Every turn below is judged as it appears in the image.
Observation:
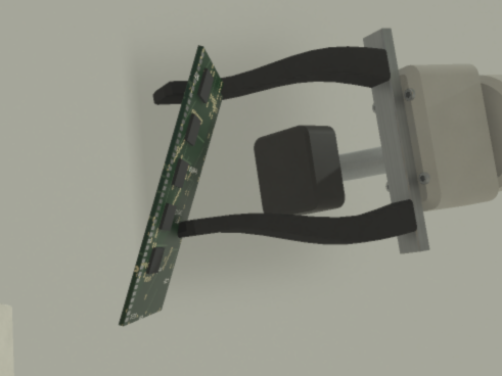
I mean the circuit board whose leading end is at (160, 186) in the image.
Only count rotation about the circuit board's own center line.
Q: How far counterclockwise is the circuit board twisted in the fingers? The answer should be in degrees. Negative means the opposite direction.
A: -25.6
